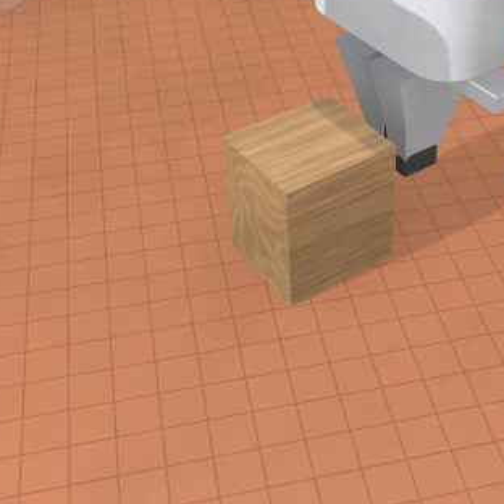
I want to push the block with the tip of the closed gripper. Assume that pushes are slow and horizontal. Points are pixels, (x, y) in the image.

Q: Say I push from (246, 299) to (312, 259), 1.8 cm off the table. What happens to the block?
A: It slides, and turns counterclockwise by about 15° (seen from above).
